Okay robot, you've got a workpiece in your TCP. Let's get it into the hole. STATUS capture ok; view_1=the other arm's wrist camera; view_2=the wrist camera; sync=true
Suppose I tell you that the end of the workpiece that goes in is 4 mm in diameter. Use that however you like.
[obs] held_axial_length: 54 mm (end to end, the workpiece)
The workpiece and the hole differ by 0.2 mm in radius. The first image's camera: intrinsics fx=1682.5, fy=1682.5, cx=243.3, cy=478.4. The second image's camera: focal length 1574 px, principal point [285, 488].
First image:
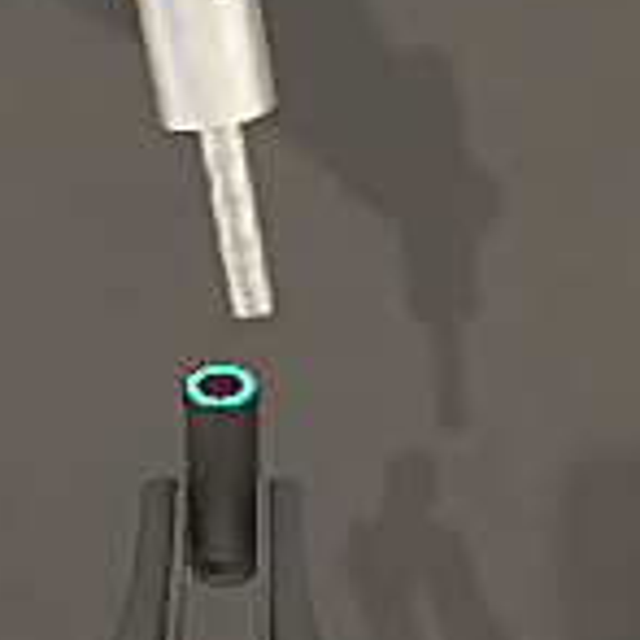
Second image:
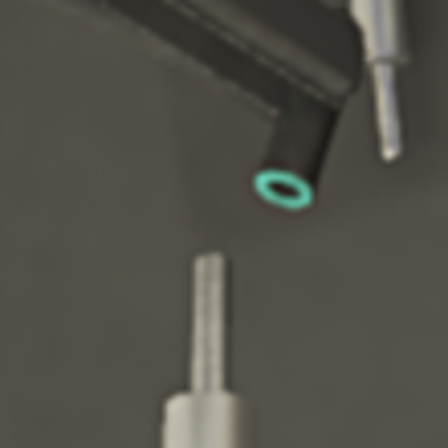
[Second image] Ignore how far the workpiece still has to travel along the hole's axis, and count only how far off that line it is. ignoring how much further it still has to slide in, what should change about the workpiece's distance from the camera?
make it closer
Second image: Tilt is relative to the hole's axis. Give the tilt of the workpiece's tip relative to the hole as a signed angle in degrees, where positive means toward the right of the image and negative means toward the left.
-16°
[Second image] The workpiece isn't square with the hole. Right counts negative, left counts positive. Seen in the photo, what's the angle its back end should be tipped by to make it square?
16°
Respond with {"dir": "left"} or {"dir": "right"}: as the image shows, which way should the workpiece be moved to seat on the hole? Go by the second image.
{"dir": "right"}
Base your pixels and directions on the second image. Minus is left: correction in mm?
5.0 mm
